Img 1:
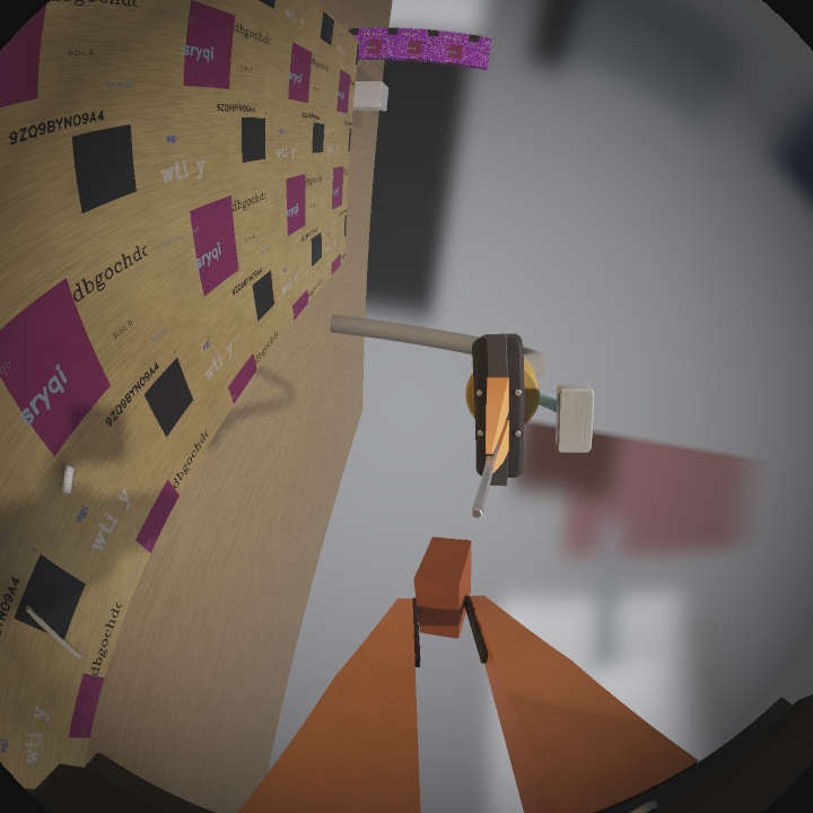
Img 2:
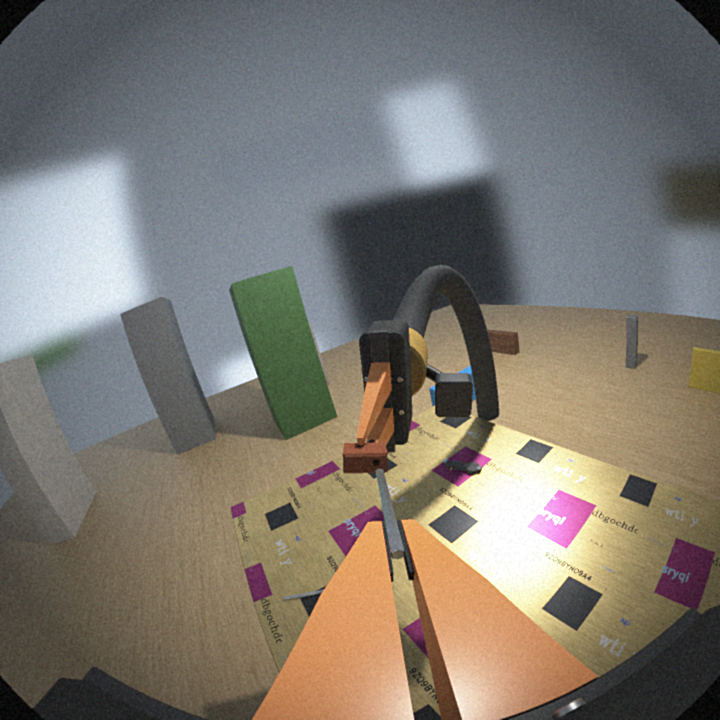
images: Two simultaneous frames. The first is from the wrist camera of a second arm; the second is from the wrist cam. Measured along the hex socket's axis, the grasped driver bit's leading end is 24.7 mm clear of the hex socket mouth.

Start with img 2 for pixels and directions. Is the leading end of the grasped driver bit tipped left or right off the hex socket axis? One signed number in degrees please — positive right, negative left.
-0.8
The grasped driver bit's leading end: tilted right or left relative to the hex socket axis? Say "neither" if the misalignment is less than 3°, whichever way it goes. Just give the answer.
neither
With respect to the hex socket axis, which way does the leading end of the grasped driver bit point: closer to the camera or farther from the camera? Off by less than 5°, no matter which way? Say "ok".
ok
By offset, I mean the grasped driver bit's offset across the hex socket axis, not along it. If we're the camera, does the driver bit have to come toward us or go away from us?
away from us
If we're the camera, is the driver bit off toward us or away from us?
toward us
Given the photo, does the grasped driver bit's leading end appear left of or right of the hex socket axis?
Right
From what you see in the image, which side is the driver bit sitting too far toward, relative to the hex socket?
The right
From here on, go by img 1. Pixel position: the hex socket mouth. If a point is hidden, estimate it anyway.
[455, 551]
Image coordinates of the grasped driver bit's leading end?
[476, 514]
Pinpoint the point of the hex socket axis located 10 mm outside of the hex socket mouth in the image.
[460, 534]
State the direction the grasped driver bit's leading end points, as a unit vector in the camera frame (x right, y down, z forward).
[-0.33, 0.28, -0.90]
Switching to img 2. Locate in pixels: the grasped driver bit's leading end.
[379, 472]
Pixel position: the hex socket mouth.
[376, 462]
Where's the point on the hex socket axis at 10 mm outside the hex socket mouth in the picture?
[377, 468]
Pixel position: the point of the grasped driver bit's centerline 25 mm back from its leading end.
[384, 491]
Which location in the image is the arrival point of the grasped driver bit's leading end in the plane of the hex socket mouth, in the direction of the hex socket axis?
[376, 456]
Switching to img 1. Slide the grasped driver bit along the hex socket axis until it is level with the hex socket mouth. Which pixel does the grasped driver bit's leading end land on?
[466, 551]
